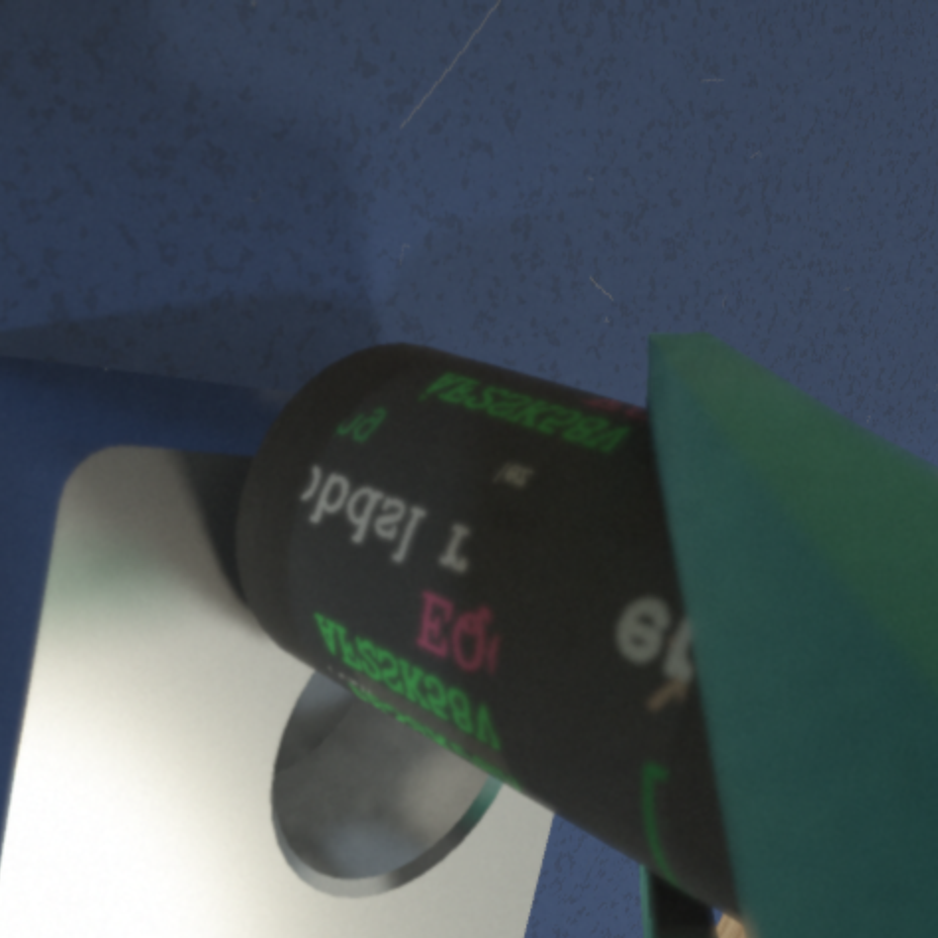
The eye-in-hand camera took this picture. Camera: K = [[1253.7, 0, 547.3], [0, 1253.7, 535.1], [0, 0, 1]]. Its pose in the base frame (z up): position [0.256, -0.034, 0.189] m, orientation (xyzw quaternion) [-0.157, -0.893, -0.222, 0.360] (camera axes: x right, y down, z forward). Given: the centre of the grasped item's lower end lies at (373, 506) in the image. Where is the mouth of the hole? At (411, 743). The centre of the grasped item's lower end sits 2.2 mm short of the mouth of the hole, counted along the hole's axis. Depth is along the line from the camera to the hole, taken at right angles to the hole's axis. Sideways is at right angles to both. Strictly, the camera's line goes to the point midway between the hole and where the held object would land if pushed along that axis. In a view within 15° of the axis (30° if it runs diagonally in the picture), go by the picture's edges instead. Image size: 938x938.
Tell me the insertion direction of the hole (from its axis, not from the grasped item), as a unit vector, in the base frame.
[0.00, 0.00, -1.00]
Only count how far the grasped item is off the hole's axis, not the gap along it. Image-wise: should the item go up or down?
Down
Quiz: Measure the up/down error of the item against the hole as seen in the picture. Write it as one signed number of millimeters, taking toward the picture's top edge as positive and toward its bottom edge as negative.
+27.0 mm
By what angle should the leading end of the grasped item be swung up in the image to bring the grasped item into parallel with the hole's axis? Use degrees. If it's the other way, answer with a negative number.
0
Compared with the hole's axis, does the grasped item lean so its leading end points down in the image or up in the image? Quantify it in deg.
0 degrees
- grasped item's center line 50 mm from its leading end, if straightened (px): (662, 631)
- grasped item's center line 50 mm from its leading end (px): (662, 631)
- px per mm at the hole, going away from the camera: 4.4
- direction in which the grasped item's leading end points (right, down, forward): [-0.71, -0.28, 0.64]
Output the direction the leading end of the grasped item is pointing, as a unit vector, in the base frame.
[0.00, 0.00, -1.00]
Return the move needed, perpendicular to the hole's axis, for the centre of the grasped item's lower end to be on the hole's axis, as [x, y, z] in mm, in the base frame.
[1.1, 41.6, 0.0]
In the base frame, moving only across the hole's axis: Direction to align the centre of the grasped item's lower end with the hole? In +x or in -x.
+x
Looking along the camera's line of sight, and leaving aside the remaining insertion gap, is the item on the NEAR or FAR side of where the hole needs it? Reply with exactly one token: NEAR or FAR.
NEAR
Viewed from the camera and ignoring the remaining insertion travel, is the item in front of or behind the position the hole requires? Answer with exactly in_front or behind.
in_front
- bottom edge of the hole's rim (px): (337, 883)
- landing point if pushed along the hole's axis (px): (363, 502)
